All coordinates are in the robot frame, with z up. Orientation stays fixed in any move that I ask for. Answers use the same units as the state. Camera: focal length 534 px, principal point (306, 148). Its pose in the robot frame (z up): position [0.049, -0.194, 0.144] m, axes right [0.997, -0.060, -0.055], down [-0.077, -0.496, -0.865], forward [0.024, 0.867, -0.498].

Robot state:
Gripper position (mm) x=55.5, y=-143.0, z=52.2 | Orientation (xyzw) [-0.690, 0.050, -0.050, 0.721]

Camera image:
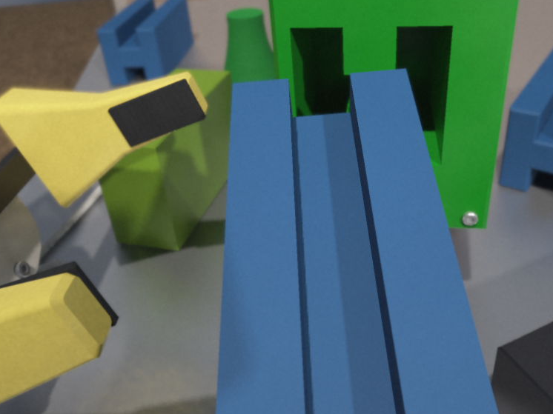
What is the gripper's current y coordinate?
-143.0 mm
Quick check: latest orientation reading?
[-0.690, 0.050, -0.050, 0.721]
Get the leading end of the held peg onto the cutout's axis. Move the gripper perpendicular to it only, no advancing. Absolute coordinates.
x=67.2, y=-145.2, z=56.0
